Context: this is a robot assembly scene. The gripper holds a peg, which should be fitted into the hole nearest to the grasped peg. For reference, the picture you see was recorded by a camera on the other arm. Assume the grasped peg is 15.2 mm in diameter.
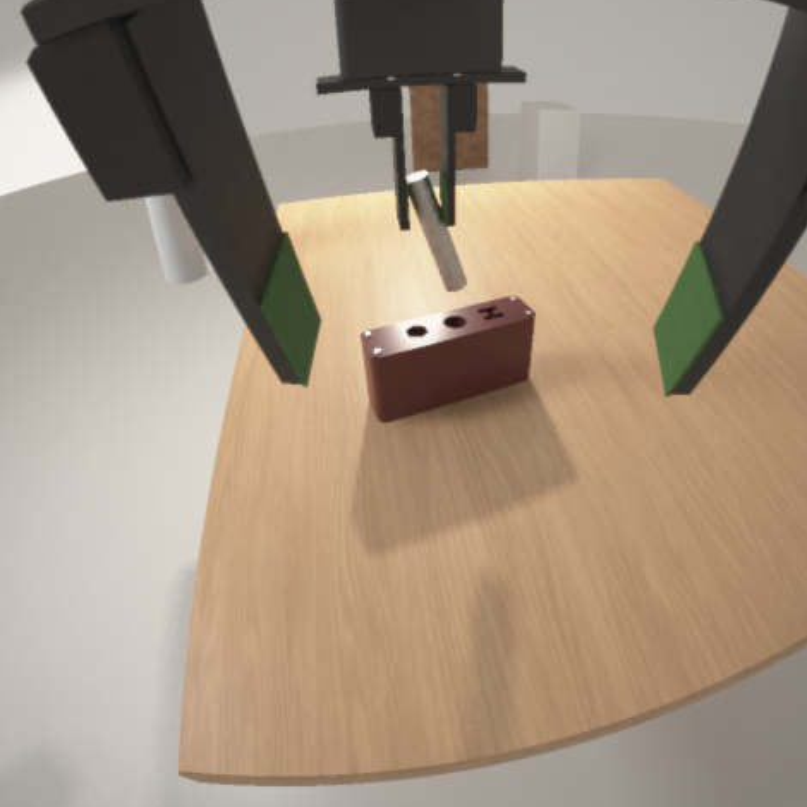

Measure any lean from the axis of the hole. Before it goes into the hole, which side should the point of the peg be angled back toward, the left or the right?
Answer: It should be angled back toward the left.
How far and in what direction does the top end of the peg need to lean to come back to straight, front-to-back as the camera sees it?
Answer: 3° away from the camera
